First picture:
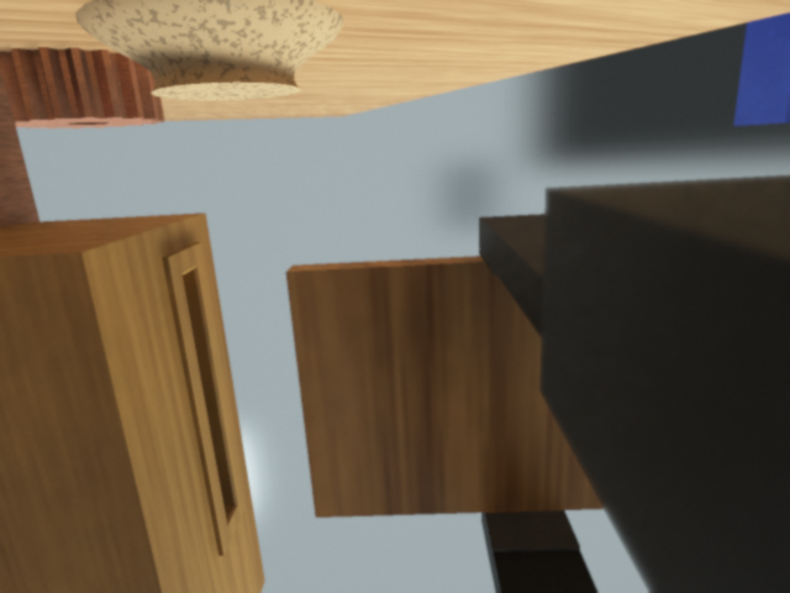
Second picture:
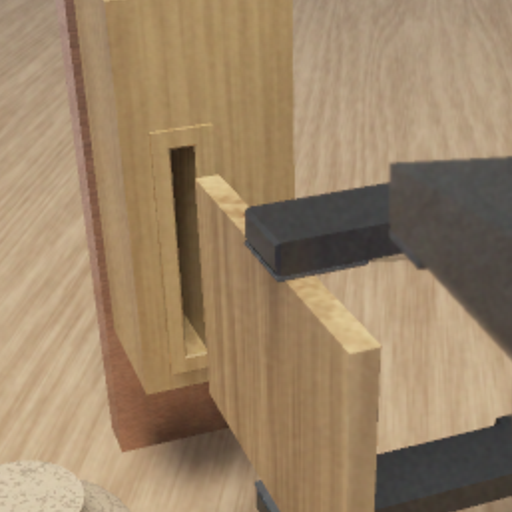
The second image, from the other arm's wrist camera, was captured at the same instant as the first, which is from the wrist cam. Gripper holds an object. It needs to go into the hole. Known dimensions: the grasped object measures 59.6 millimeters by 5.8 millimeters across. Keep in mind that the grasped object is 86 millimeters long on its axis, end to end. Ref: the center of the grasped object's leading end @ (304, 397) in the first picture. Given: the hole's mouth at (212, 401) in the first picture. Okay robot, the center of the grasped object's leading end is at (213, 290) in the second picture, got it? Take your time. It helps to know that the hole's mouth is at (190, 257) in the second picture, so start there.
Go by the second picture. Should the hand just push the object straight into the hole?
Yes. It's lined up and straight, so push it straight in.
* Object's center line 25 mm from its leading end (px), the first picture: (415, 393)
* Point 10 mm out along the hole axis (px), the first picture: (256, 400)
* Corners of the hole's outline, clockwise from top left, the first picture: (183, 275), (196, 268), (236, 504), (227, 522)
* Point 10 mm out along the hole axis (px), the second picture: (201, 272)
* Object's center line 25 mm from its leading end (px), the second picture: (246, 336)
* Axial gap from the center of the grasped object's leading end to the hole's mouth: 20.7 mm
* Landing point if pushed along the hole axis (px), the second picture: (189, 257)
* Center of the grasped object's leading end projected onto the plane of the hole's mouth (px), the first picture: (213, 401)

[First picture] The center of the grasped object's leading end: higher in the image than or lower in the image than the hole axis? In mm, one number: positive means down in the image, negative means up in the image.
-0.1
